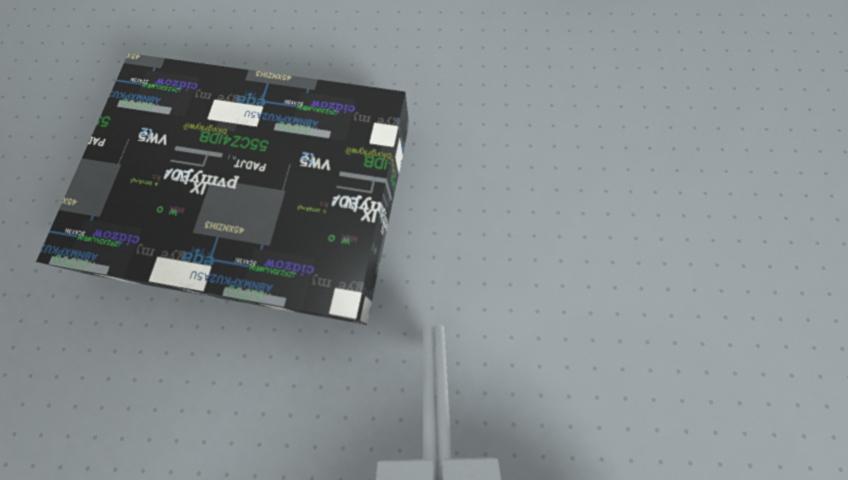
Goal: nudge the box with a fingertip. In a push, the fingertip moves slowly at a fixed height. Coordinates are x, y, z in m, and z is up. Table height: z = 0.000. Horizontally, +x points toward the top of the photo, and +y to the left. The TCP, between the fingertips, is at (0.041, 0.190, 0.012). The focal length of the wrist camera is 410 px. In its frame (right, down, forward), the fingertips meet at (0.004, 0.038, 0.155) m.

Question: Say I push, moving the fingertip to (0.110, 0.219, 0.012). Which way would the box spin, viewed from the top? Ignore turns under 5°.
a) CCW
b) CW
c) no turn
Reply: a

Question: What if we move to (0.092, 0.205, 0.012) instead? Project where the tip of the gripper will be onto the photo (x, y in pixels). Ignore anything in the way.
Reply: (397, 213)

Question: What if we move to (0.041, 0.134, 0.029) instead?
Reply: (600, 338)
